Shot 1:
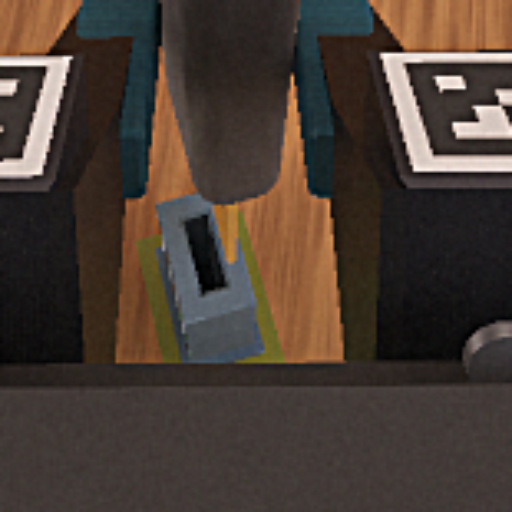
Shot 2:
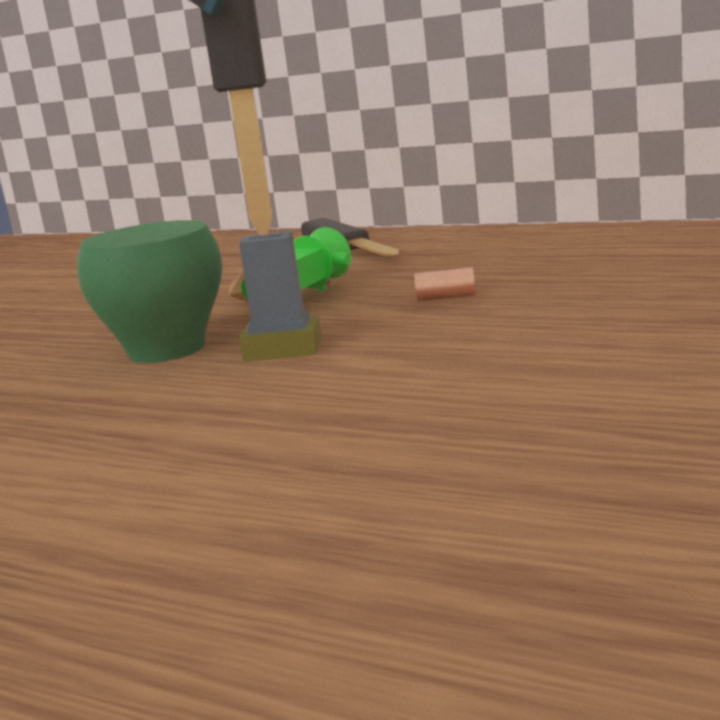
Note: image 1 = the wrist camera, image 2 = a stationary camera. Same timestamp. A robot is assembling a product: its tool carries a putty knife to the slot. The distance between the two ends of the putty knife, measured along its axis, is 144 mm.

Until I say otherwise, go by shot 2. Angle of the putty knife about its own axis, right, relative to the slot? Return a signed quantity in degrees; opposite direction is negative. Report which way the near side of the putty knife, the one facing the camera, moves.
0
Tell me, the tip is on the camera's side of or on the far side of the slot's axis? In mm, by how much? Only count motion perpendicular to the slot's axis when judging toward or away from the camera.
Camera's side, 4 mm
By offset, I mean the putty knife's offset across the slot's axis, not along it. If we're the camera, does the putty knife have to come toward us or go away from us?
away from us
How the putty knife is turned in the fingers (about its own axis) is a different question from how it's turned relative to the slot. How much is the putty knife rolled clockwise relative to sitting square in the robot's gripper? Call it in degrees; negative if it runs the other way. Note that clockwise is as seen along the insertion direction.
-15
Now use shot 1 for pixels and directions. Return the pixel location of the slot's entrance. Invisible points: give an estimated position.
(204, 252)
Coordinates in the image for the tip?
(224, 244)
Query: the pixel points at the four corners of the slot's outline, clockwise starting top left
(182, 219), (207, 212), (227, 285), (201, 293)
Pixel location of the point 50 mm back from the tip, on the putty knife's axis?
(222, 162)
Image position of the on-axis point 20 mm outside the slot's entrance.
(202, 224)
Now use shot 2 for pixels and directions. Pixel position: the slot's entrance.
(265, 236)
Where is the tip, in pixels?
(263, 234)
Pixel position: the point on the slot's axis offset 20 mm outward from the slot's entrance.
(259, 194)
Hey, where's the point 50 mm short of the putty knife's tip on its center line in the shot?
(246, 126)
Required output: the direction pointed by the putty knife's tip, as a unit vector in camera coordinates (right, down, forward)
[0.12, 0.94, 0.31]
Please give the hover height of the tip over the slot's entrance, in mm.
2 mm
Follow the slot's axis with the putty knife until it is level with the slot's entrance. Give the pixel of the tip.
(264, 238)
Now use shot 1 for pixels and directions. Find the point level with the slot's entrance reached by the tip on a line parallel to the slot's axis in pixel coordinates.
(224, 246)
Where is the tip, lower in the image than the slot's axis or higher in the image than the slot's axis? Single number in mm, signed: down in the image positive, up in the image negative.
-1
